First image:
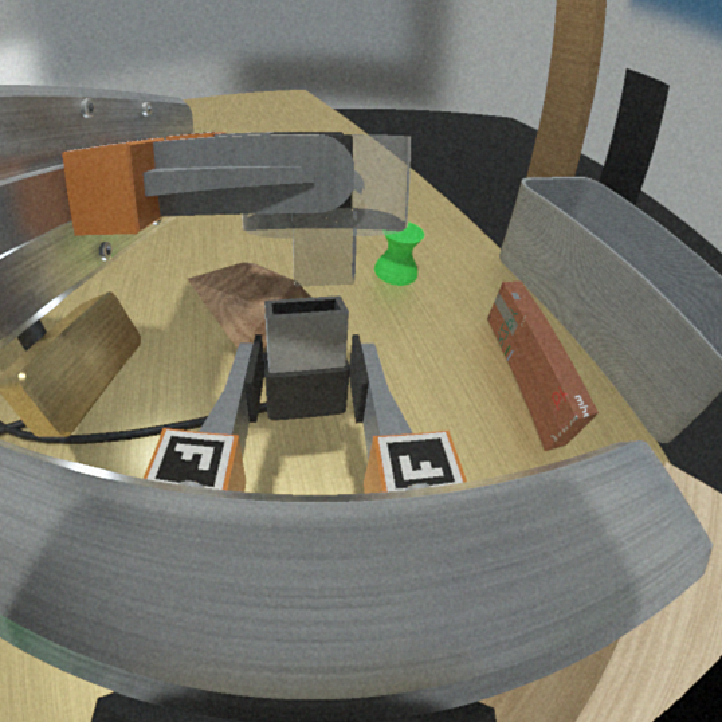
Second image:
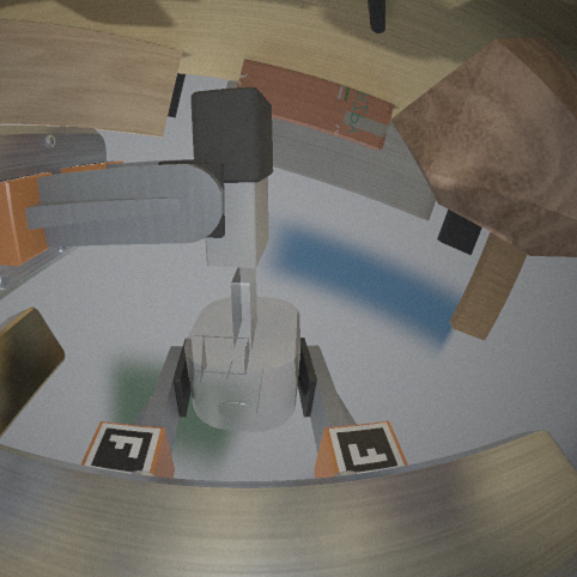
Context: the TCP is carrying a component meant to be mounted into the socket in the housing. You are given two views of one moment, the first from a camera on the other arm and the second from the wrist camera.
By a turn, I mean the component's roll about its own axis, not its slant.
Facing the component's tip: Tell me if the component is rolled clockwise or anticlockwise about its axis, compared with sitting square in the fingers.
clockwise
